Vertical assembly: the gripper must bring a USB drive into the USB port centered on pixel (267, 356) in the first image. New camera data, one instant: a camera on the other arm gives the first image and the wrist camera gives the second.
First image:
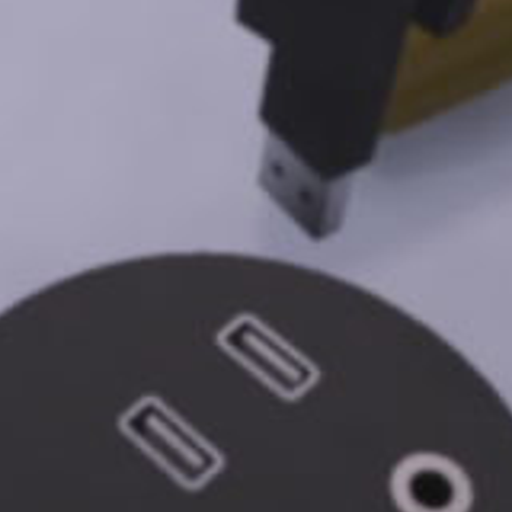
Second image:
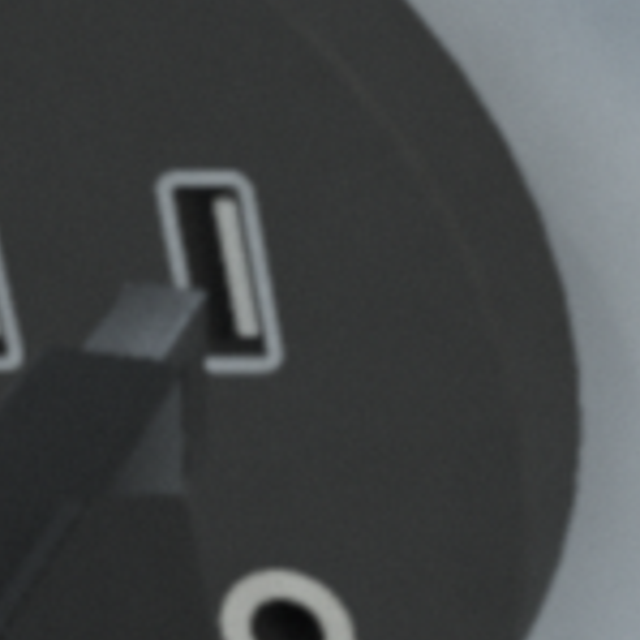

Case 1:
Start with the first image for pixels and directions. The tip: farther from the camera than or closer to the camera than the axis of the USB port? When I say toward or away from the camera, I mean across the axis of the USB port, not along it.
farther

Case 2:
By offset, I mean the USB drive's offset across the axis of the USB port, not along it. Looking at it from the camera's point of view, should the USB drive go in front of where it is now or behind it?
front

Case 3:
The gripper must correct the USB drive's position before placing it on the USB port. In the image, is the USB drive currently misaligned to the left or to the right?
To the right

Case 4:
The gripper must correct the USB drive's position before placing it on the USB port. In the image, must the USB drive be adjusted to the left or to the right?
To the left

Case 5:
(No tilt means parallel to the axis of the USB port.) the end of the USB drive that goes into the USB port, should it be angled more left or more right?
right

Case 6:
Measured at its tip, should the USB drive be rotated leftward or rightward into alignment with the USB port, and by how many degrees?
Rightward, 4°

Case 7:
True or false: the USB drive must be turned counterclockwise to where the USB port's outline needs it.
True

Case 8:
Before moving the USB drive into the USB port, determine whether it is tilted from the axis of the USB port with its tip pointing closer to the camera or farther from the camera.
closer

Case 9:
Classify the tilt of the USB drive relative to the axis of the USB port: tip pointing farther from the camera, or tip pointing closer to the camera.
closer
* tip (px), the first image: (297, 207)
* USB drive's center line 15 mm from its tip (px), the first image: (317, 122)
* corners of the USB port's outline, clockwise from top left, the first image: (222, 339), (246, 318), (314, 373), (290, 395)
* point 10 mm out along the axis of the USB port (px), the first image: (272, 314)
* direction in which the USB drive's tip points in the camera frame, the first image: [-0.04, 0.74, 0.67]
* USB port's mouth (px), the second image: (220, 273)
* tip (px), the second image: (168, 379)
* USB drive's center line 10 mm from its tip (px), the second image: (122, 450)
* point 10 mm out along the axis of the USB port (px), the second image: (165, 329)
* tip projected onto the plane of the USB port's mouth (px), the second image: (305, 234)
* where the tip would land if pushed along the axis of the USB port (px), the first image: (284, 316)

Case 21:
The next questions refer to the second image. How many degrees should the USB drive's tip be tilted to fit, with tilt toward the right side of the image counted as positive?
7°

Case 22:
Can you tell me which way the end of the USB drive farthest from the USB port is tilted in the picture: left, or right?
Right
